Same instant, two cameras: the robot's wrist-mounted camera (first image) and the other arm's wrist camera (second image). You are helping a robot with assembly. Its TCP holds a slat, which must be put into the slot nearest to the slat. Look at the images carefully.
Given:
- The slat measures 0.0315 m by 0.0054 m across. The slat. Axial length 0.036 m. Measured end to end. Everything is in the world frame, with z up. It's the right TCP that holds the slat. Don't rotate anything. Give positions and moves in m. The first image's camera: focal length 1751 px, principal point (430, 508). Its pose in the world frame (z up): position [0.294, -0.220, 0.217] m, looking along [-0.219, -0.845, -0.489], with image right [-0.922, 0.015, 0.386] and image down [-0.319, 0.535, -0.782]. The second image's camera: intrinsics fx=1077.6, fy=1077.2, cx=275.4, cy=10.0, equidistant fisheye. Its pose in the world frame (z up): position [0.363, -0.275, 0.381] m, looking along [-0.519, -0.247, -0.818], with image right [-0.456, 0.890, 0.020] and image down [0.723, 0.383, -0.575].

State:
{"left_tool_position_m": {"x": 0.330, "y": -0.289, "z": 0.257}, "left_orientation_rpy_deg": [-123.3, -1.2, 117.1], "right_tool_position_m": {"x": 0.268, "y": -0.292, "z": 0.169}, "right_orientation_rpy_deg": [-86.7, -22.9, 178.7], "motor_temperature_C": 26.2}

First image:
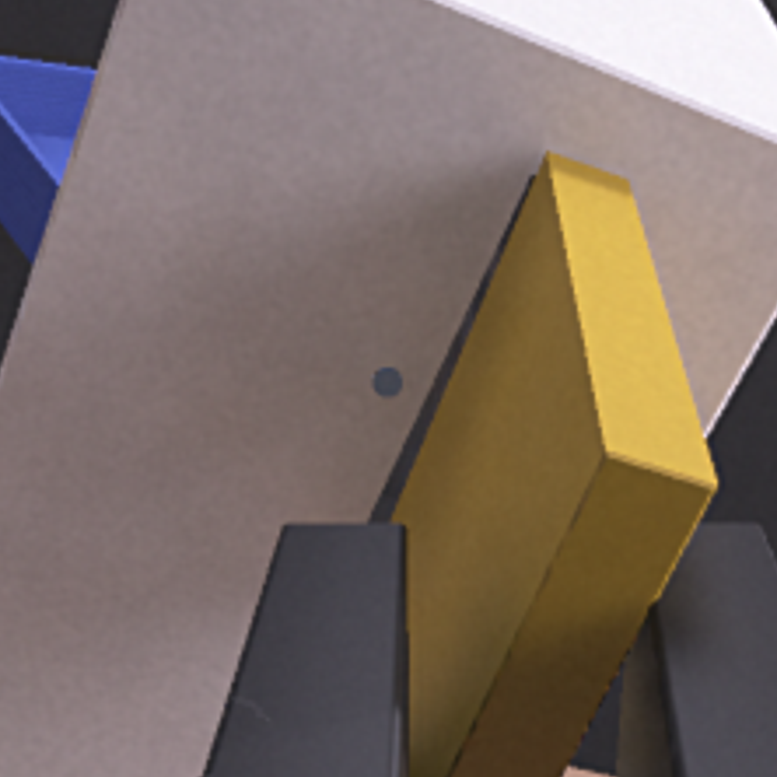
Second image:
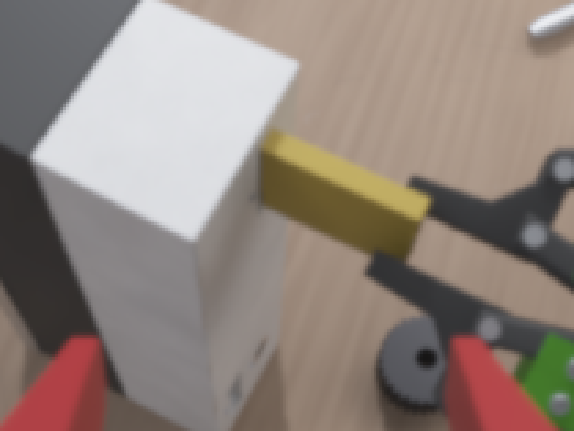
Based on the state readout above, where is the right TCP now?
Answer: {"x": 0.268, "y": -0.292, "z": 0.169}

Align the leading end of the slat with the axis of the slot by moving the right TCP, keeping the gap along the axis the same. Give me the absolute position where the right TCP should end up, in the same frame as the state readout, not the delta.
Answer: {"x": 0.268, "y": -0.292, "z": 0.166}

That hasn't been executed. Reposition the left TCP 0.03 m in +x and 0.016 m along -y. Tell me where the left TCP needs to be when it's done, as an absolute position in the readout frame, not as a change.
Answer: {"x": 0.360, "y": -0.305, "z": 0.257}
